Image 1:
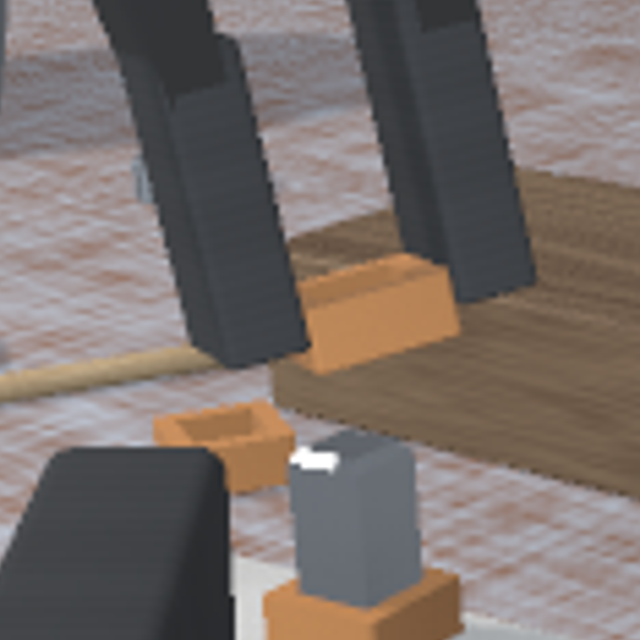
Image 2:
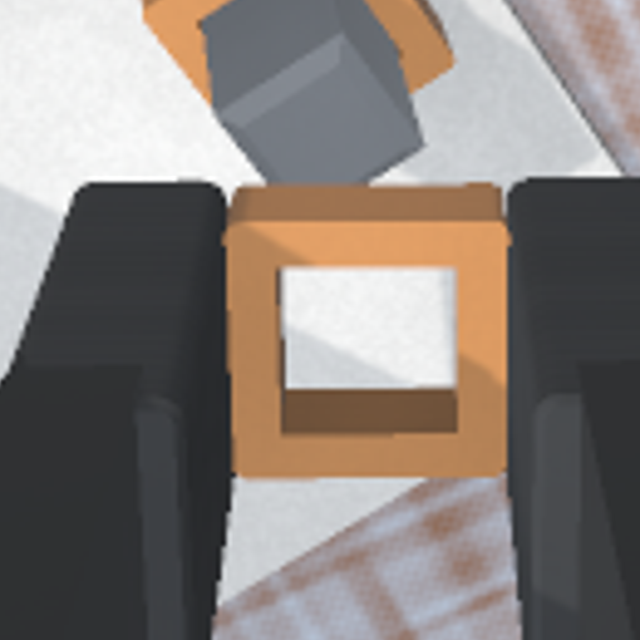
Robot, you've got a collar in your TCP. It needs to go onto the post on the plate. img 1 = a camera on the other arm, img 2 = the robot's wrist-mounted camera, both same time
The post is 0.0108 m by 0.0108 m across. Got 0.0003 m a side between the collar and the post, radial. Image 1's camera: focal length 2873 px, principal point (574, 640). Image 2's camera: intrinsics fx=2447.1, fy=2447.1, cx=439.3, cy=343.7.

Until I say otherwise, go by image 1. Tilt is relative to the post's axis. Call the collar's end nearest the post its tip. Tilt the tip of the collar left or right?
Left
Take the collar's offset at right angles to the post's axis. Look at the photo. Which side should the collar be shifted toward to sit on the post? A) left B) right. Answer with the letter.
A
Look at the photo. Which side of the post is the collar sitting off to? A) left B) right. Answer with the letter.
B
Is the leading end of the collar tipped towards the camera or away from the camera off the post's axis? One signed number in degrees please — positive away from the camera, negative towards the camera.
-5.5
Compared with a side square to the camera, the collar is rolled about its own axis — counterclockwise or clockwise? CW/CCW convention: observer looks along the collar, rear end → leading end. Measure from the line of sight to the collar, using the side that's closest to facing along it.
counterclockwise
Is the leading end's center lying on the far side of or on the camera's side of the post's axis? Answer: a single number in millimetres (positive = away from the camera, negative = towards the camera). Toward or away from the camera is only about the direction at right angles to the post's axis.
-5
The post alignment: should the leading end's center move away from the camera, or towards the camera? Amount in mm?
away, 5 mm
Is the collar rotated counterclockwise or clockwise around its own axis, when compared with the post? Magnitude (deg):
clockwise, 32.7°
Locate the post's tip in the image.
(349, 444)
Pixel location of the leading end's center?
(370, 344)
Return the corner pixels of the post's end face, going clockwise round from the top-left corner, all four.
(301, 449), (345, 428), (397, 439), (353, 460)
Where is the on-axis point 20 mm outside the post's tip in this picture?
(335, 281)
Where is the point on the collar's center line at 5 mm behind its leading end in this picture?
(360, 302)
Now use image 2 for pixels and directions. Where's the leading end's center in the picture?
(369, 309)
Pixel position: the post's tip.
(322, 139)
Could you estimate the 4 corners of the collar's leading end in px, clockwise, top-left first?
(231, 183), (503, 181), (501, 428), (241, 431)
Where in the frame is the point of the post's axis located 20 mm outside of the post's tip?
(351, 274)
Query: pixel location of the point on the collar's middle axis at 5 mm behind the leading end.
(368, 337)
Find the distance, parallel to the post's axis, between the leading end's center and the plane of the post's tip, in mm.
14 mm
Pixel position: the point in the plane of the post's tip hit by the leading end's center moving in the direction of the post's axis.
(348, 215)
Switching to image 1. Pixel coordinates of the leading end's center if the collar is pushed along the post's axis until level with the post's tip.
(379, 457)
